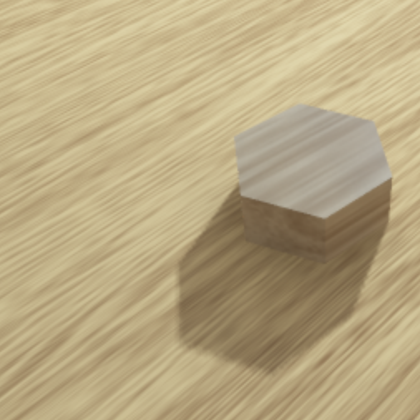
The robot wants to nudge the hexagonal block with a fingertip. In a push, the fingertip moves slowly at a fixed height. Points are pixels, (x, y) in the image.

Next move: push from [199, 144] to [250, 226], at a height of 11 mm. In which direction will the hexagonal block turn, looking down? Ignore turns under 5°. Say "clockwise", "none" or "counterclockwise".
counterclockwise
